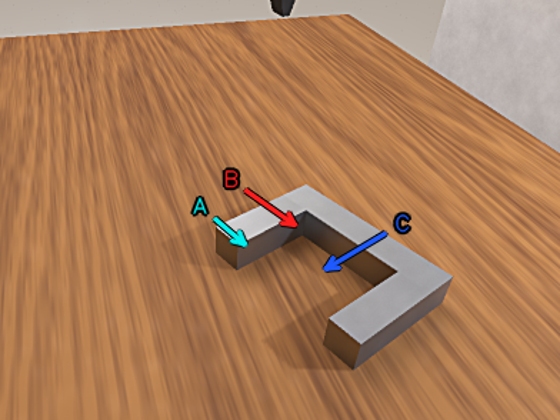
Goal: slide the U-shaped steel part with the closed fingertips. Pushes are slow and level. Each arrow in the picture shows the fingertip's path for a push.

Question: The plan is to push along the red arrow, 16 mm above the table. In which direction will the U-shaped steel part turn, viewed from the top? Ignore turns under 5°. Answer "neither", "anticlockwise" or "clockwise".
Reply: neither
